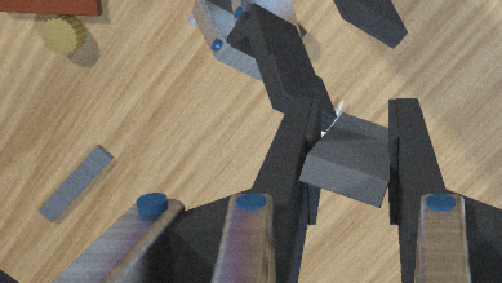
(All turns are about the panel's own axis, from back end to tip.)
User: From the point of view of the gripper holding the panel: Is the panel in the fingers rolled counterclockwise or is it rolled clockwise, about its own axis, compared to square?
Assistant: clockwise
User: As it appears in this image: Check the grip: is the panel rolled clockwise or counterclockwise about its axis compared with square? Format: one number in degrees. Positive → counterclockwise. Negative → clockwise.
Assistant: -18
